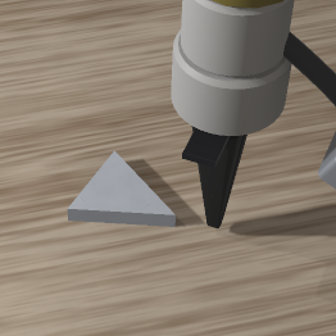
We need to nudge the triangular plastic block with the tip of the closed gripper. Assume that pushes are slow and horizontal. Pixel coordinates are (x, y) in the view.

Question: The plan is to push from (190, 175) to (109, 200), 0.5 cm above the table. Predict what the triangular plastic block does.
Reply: It slides along with almost no turn.
